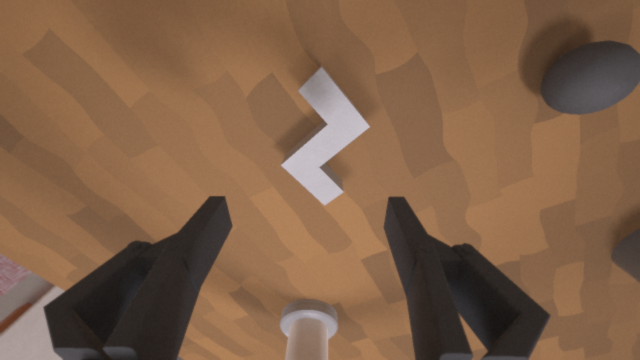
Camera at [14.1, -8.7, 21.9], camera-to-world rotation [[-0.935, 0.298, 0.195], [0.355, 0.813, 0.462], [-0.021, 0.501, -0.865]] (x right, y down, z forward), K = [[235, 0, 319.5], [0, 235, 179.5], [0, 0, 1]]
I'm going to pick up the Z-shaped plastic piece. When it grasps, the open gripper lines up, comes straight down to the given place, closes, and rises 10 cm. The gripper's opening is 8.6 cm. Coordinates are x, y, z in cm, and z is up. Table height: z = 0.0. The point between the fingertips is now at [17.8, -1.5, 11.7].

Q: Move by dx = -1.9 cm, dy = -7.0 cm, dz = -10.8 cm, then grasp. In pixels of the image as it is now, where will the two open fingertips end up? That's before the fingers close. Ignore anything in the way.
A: [250, 55] and [359, 54]

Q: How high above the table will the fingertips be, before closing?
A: 0.8 cm

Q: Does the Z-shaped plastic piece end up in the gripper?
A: No

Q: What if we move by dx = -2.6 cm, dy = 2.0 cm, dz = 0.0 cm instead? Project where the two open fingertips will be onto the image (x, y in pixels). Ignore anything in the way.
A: [286, 225] and [439, 226]

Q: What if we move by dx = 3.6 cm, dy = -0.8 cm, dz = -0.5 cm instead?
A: [172, 213] and [319, 214]

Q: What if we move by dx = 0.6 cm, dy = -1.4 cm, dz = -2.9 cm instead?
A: [225, 170] and [360, 170]

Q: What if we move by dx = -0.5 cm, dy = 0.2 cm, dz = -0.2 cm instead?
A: [241, 210] and [395, 210]

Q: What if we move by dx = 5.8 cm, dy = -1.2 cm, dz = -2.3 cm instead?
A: [156, 200] and [286, 201]

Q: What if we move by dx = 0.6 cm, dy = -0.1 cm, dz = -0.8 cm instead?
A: [225, 204] and [372, 205]

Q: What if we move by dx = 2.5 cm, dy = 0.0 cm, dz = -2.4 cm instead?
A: [209, 200] and [339, 200]

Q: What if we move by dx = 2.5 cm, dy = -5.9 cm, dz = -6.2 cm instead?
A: [184, 101] and [309, 100]
